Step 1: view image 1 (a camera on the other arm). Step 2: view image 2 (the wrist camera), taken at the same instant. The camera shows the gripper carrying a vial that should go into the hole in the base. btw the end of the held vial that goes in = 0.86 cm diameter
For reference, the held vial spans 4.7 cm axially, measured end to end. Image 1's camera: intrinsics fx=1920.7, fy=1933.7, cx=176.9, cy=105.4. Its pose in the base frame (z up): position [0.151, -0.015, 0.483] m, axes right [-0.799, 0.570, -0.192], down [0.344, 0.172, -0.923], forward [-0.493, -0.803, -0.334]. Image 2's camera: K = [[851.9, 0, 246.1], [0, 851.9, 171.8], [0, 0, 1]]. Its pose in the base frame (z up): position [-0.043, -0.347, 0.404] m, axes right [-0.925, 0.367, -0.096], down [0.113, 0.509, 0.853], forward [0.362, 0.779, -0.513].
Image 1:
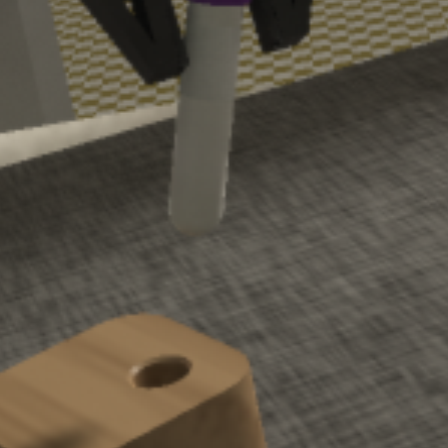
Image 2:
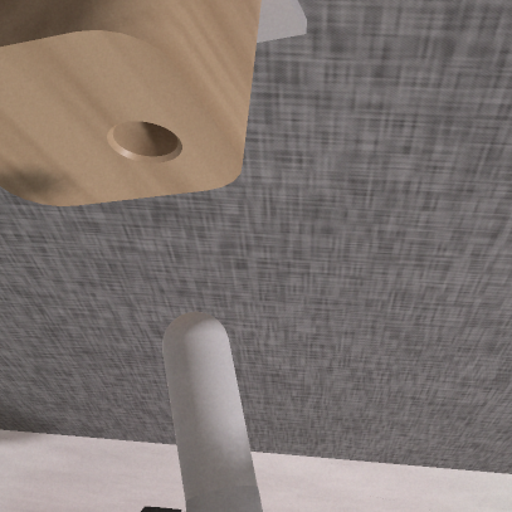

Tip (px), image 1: [193, 234]
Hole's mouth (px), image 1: [159, 371]
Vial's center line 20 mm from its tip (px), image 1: [205, 111]
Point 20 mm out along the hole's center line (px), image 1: [135, 260]
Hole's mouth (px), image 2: [144, 142]
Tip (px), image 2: [190, 315]
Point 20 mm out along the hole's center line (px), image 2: [120, 271]
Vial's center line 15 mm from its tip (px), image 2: [210, 428]
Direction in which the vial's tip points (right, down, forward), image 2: [-0.20, -0.84, 0.51]
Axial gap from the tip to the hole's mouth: 23.5 mm
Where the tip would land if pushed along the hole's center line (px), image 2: [211, 163]
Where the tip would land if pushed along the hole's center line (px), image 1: [220, 365]
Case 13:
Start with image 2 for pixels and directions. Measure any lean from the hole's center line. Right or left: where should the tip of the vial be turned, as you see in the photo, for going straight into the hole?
right
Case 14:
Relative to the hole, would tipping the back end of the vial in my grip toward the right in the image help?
No
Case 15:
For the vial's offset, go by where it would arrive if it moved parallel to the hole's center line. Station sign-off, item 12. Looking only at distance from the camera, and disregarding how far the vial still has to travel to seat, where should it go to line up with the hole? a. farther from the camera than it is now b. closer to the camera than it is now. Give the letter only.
b
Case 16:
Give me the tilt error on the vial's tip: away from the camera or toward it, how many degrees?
Away from the camera, 3°
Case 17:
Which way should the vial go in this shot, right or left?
It should go left.
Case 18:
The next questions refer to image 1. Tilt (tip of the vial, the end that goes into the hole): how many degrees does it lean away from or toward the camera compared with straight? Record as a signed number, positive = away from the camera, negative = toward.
-3°
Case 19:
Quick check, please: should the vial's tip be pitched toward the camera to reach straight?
No
